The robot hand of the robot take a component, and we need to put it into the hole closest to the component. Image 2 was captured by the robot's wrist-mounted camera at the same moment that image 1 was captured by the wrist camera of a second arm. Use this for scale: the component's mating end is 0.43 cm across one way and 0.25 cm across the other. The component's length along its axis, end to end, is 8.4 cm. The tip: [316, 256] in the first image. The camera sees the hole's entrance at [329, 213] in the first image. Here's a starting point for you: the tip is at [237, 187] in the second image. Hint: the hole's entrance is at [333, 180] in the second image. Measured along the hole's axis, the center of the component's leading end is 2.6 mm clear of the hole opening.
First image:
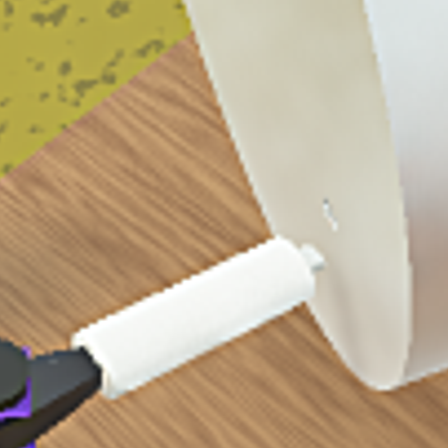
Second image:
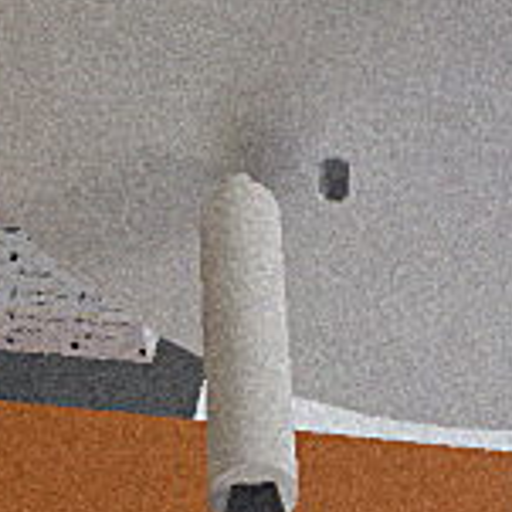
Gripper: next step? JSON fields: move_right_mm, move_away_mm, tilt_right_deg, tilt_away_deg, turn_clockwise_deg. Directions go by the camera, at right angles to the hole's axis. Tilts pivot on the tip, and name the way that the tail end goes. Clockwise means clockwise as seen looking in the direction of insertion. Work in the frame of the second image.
{"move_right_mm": 9.4, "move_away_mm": -3.2, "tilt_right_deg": -18, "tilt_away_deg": -12, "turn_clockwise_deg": -1}
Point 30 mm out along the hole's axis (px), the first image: [139, 277]
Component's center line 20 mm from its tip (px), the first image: [212, 307]
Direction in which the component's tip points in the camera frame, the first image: [0.77, -0.44, 0.47]
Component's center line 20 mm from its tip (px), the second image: [245, 332]
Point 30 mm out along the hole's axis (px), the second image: [280, 335]
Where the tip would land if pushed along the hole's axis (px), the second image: [242, 175]
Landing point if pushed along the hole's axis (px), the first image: [332, 251]
